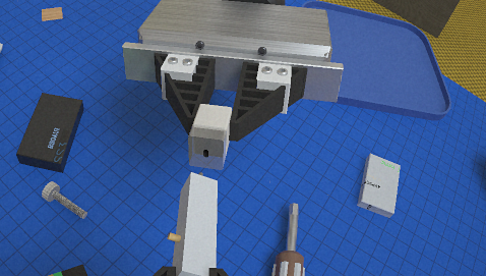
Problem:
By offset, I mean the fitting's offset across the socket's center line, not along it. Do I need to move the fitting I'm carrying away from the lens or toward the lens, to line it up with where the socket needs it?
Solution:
I need to move it toward the lens.

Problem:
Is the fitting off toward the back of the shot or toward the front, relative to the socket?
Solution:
Toward the back

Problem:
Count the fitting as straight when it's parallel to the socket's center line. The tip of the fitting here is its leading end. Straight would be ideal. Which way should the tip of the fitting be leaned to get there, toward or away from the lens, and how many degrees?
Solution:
Toward the lens, 5.8°

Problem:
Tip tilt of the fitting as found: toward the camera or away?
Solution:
As found, the tip is tilted 5.8° away from the camera.

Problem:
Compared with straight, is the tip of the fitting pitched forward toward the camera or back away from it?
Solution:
The tip is pitched back away from the camera.

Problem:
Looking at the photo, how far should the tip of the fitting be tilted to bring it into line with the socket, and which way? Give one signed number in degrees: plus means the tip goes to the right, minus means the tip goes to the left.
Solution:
8.3°

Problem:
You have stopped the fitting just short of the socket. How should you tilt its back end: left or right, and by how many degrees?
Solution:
Left, 8.3°

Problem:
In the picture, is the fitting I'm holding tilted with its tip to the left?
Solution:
Yes
